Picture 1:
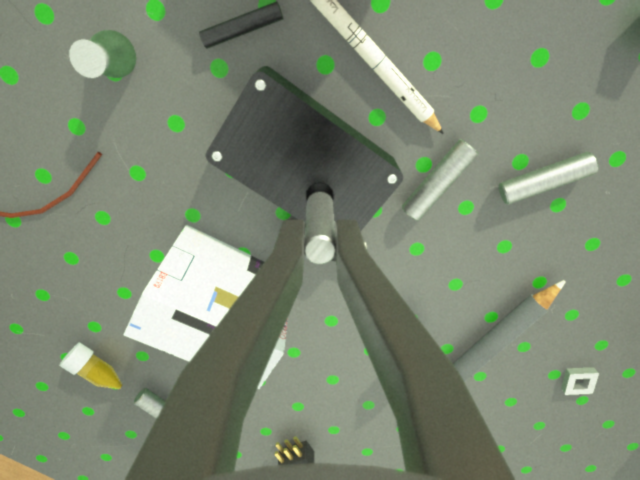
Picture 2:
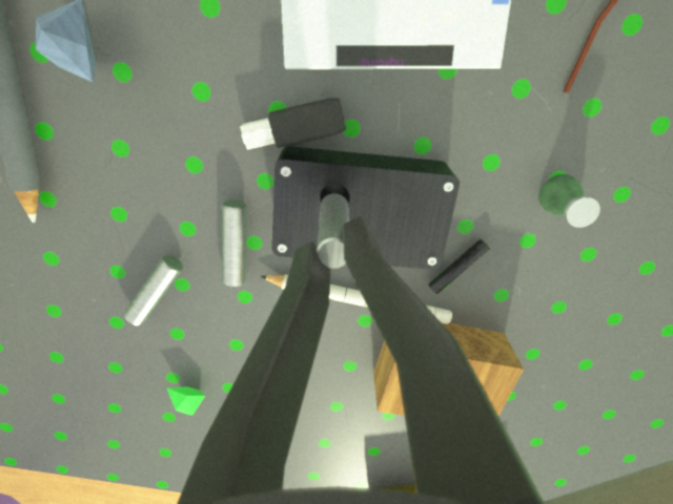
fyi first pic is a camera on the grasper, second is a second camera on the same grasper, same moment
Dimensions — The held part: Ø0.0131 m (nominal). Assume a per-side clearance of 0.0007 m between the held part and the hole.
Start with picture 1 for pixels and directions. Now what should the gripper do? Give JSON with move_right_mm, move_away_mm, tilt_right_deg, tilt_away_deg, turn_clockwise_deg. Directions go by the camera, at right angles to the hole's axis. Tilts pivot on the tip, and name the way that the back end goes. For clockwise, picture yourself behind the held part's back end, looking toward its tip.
{"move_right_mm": -0.1, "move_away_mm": 0.1, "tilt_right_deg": 0, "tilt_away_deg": 0, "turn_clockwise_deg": 0}
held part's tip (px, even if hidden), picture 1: (319, 203)
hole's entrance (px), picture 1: (319, 196)
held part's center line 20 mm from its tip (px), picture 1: (319, 220)
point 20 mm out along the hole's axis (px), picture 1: (319, 212)
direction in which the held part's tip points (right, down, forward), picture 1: [0.00, -0.46, 0.89]
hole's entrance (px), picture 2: (334, 198)
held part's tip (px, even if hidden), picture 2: (334, 206)
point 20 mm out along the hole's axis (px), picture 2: (334, 214)
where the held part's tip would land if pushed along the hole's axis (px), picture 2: (334, 199)
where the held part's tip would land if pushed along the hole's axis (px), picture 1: (319, 196)
